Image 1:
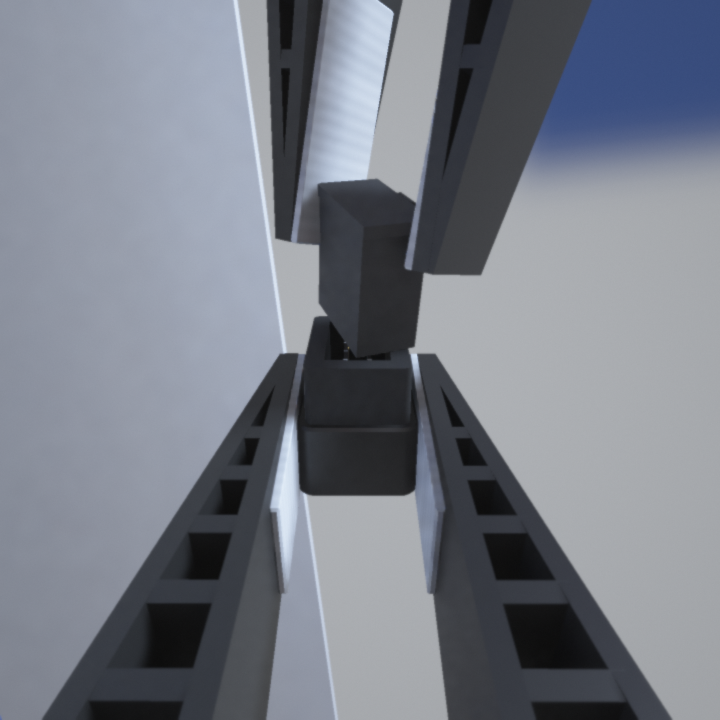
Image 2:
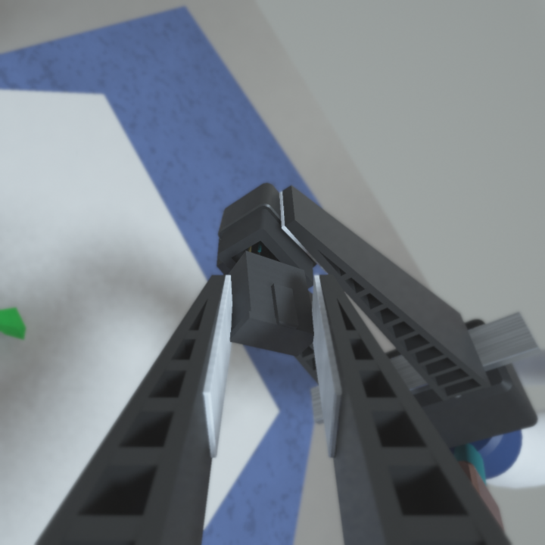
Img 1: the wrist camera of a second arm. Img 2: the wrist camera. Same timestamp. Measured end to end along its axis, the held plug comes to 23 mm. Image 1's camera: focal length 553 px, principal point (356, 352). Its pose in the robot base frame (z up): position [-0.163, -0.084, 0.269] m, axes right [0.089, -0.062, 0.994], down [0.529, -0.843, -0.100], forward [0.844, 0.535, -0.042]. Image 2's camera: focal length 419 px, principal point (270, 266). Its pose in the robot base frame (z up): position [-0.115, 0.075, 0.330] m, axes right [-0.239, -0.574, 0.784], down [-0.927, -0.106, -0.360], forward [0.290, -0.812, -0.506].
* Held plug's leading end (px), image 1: (363, 325)
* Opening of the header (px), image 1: (357, 339)
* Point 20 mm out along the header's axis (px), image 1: (357, 228)
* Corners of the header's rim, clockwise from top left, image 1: (329, 321), (385, 321), (391, 360), (324, 360)
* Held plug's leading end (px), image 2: (266, 271)
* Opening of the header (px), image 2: (266, 270)
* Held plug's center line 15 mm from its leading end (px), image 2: (271, 312)
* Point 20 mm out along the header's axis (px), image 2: (261, 319)
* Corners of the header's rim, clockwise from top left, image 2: (231, 257), (260, 240), (300, 283), (271, 297)
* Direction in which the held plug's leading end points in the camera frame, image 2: [-0.10, -0.74, 0.66]
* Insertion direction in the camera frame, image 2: [0.06, -0.65, 0.76]
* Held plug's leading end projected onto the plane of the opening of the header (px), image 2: (266, 266)
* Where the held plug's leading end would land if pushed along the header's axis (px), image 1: (363, 336)
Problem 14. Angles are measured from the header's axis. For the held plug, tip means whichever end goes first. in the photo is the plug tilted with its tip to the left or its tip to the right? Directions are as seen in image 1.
left
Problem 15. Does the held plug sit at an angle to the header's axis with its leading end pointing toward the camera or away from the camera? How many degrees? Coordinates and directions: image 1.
11.6° away
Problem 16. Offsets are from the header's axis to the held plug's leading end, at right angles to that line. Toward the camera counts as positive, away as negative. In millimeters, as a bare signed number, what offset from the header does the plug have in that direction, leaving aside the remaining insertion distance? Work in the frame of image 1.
-1.3
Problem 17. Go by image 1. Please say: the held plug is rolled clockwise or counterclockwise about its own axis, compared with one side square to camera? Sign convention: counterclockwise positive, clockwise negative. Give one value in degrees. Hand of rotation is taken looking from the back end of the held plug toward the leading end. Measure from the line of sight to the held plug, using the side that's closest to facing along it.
24.1
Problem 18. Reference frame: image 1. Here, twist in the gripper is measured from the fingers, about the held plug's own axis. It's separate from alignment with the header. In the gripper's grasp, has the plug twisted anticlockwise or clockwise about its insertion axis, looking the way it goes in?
Clockwise
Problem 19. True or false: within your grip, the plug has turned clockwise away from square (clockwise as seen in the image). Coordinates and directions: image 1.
True
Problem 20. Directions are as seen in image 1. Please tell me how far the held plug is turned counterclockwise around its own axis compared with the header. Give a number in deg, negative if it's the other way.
22.1
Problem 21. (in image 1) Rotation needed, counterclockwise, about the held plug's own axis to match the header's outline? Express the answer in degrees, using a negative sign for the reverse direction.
-22.1
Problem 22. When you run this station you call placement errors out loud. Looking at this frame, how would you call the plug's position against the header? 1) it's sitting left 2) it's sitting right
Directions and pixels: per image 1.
2
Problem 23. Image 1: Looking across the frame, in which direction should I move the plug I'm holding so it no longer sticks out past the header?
To the left.
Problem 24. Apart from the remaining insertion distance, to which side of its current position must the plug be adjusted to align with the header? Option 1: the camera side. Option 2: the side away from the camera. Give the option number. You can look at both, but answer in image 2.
2
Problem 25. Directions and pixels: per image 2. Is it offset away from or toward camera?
Toward
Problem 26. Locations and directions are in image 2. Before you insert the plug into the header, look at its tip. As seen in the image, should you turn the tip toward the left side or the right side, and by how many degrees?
The right side, 9.6 degrees
